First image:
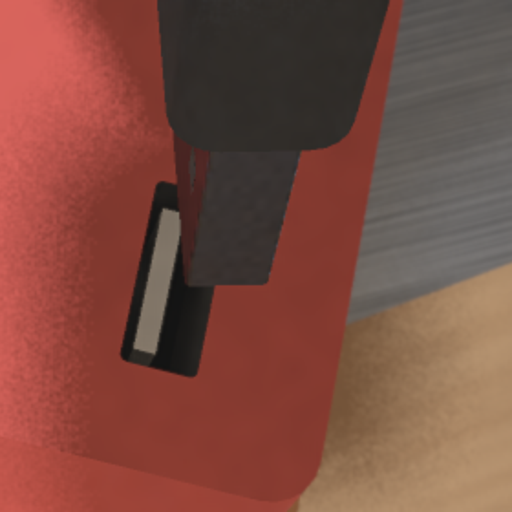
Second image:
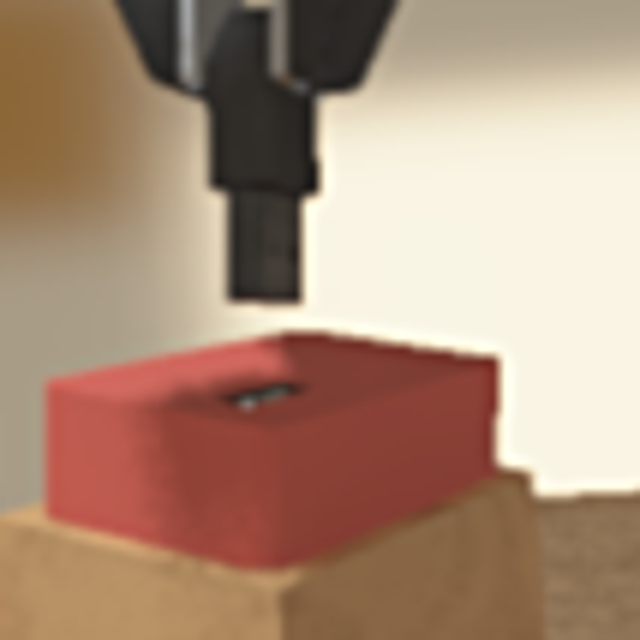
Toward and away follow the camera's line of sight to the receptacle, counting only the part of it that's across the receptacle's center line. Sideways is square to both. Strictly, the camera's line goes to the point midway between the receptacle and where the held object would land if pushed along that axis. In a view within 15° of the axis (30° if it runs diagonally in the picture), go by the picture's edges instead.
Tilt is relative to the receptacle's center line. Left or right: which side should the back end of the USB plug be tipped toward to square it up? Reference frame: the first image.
Right
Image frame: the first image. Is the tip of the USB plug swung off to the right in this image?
Yes.
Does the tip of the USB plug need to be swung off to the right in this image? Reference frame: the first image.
No.
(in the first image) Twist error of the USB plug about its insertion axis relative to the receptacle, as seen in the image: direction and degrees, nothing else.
counterclockwise 13°
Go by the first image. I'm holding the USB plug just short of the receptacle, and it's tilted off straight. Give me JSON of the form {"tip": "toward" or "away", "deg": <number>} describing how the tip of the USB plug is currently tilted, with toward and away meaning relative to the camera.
{"tip": "toward", "deg": 6}
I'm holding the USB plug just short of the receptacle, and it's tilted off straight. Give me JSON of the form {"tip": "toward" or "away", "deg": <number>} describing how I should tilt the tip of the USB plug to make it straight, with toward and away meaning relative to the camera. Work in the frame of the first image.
{"tip": "away", "deg": 6}
